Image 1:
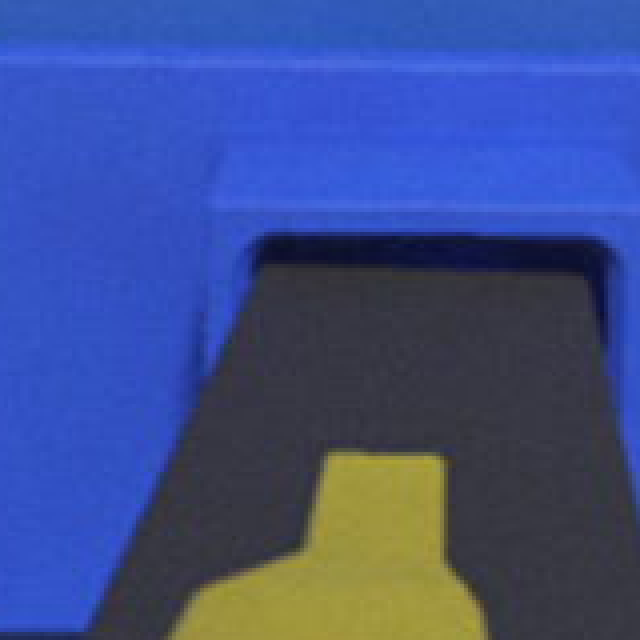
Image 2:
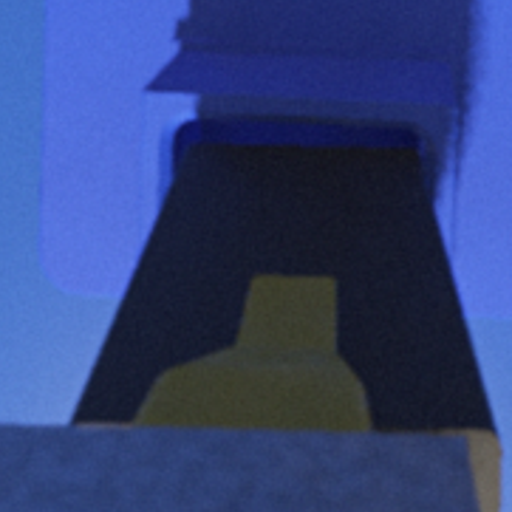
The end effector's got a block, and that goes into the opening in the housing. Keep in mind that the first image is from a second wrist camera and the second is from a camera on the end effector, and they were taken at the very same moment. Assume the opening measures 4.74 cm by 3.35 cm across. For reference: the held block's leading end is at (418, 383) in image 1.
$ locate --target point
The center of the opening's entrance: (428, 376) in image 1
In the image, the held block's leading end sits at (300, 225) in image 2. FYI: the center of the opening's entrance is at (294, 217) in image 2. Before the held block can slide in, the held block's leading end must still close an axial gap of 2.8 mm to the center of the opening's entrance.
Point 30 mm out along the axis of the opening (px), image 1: (438, 493)
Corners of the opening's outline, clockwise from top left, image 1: (248, 246), (612, 249), (605, 504), (241, 504)
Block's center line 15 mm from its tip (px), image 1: (412, 438)
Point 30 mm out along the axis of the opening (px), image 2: (274, 298)
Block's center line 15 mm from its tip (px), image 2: (298, 264)
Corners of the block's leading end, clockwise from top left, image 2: (183, 142), (421, 147), (417, 308), (179, 304)
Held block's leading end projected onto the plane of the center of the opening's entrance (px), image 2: (302, 219)
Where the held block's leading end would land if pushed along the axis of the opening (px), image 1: (417, 374)

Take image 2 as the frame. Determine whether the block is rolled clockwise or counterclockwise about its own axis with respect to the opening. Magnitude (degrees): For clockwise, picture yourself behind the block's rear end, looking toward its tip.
0°

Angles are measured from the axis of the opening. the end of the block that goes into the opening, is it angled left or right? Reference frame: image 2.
left

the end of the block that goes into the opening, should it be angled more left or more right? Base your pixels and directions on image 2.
right

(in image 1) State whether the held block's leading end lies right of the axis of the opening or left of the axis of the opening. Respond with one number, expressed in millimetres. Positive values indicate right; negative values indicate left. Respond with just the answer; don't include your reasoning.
-1.4
